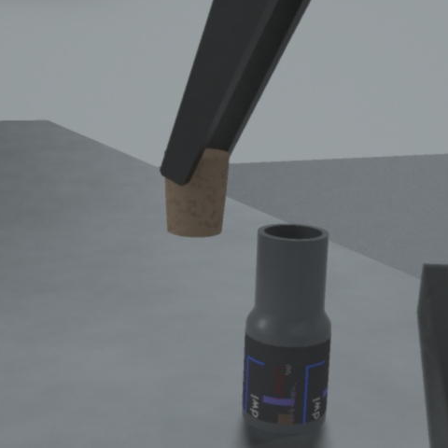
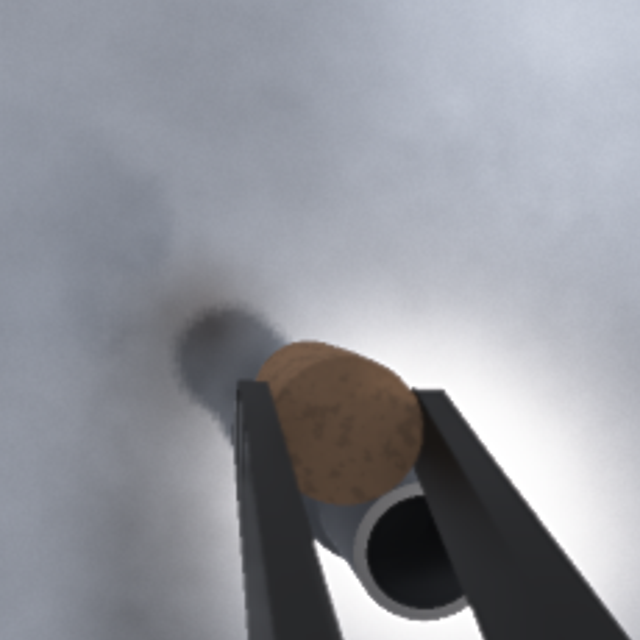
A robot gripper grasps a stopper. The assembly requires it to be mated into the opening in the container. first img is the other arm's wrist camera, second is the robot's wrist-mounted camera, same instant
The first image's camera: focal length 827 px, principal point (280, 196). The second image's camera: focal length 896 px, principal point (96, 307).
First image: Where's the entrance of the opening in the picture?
(293, 231)

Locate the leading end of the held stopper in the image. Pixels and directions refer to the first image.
(194, 230)

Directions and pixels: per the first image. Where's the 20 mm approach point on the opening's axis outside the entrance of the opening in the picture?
(295, 180)

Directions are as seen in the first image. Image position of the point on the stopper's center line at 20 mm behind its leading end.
(196, 177)

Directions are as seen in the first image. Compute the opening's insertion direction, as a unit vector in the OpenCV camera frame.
[-0.05, 0.98, 0.20]

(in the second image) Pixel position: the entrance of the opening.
(425, 552)

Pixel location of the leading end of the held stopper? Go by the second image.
(308, 393)

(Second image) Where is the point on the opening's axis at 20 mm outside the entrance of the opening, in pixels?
(465, 595)

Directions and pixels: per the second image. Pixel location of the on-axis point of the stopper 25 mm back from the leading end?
(339, 425)

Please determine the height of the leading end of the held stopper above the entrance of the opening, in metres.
0.0019 m

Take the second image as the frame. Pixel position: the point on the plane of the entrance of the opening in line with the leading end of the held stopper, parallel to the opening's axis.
(305, 391)

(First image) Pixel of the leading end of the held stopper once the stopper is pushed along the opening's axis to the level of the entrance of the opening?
(194, 235)

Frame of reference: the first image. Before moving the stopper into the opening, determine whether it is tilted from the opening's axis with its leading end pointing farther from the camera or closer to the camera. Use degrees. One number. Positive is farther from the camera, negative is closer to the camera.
0.6

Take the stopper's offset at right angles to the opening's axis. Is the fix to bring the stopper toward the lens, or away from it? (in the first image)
Away from the lens, 11.6 mm.

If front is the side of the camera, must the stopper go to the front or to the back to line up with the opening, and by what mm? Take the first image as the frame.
To the back, 11.6 mm.

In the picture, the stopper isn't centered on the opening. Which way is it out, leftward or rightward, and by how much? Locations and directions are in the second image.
Leftward, 23.5 mm
